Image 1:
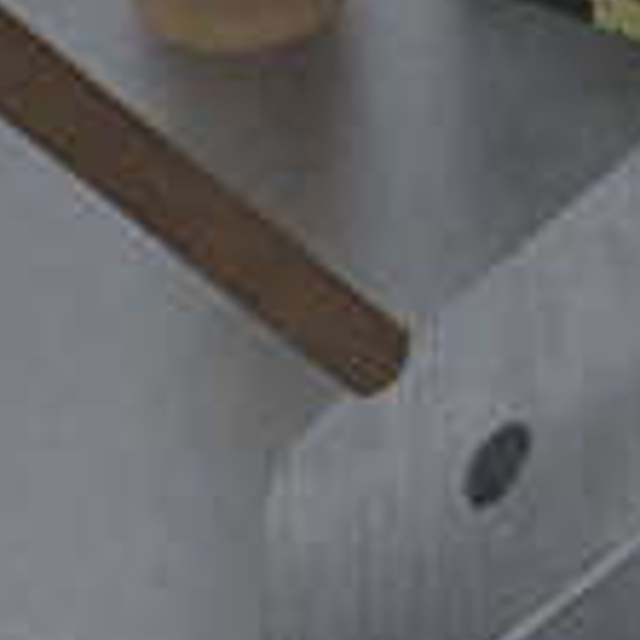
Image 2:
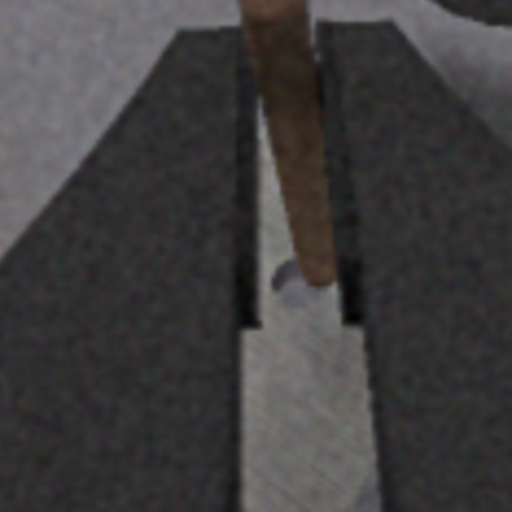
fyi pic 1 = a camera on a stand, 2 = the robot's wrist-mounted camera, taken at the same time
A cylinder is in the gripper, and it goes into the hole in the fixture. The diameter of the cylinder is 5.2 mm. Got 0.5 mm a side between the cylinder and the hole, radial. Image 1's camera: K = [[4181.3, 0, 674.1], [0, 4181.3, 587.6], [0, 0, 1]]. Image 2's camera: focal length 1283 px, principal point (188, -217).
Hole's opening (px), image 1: (497, 464)
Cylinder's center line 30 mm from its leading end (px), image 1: (35, 89)
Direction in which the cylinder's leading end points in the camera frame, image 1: [0.64, 0.51, 0.57]
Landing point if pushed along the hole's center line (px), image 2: (322, 294)
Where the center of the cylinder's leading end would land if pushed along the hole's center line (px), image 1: (488, 433)
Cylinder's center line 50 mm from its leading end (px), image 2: (289, 91)

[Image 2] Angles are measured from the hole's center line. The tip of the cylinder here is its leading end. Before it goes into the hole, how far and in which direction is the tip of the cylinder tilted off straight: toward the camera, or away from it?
5° away from the camera

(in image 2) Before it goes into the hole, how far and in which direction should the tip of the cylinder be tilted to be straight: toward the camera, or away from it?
5° toward the camera
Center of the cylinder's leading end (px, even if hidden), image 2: (320, 266)

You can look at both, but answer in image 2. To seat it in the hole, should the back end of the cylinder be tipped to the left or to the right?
right
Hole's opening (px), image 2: (296, 283)
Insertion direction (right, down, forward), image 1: [0.71, 0.45, 0.54]
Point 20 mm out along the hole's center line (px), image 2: (290, 215)

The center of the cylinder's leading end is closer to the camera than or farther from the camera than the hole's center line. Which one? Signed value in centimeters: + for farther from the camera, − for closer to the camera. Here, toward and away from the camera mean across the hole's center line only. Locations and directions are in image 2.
-0.15

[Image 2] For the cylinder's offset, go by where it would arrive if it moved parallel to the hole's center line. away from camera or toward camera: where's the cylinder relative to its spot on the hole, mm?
toward camera, 1.5 mm

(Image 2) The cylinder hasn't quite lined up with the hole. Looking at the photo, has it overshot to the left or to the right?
It has overshot to the right.

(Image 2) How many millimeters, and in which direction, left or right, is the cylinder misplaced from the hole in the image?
3.0 mm, right
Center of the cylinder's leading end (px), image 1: (385, 366)

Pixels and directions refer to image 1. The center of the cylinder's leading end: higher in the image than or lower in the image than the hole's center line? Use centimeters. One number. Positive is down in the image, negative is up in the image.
-0.13

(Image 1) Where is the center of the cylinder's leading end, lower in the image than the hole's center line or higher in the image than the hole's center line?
Higher
